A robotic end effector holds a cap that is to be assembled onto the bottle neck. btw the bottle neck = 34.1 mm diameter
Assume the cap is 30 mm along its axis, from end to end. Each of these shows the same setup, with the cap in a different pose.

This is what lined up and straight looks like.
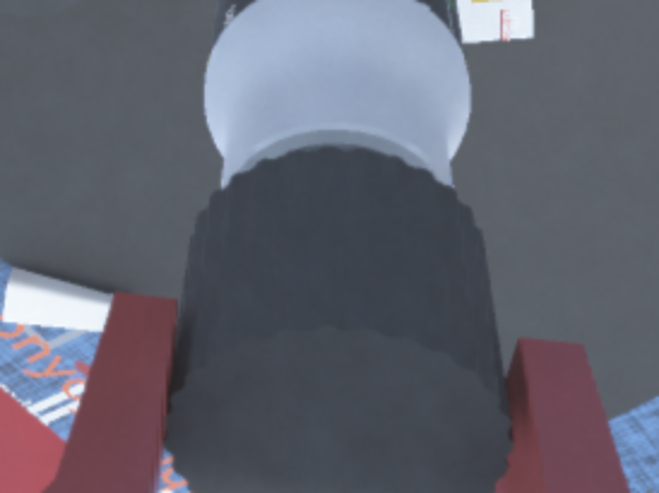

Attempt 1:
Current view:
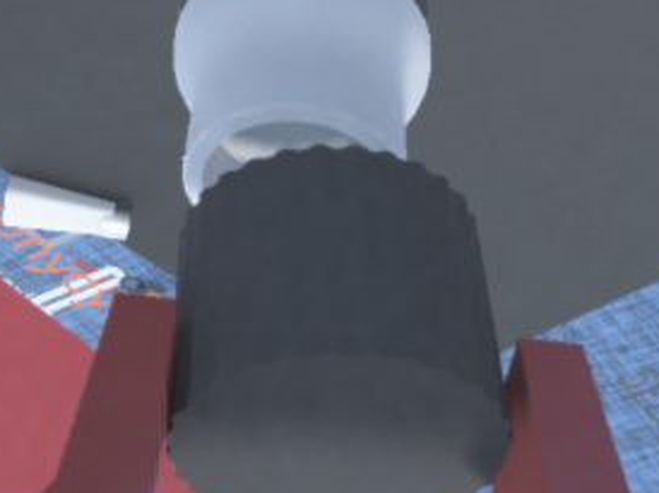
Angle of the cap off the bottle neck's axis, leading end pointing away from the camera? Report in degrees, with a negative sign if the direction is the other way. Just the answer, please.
0
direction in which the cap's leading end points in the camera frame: [0.02, -0.65, 0.76]

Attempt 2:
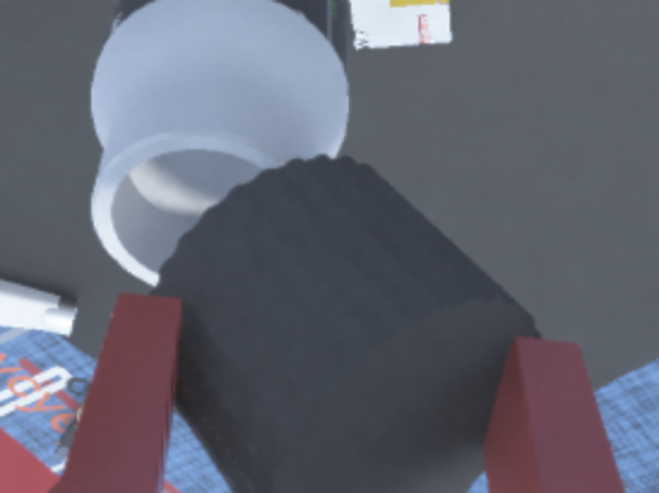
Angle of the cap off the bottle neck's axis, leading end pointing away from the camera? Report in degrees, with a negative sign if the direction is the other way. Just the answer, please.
5
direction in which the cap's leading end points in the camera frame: [-0.50, -0.44, 0.74]
